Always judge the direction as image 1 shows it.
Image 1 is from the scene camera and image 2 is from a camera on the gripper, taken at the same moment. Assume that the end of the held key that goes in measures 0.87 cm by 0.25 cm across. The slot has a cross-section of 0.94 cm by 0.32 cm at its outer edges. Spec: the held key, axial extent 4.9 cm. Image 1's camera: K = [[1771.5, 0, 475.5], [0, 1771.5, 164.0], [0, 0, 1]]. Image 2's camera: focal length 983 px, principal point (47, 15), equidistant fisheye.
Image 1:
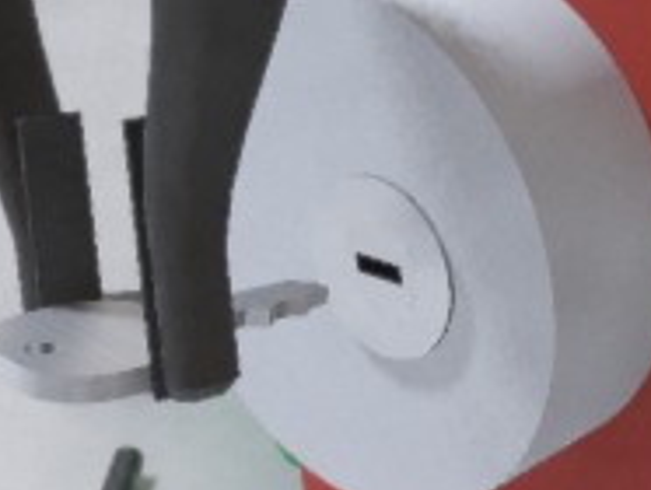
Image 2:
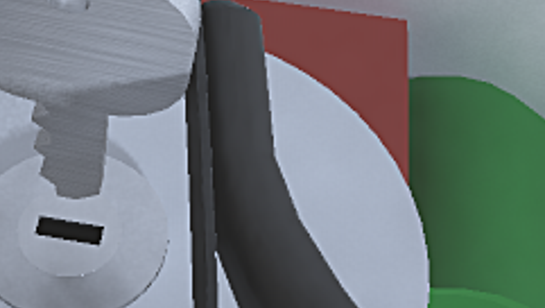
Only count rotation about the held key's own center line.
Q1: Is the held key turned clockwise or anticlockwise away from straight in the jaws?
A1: clockwise
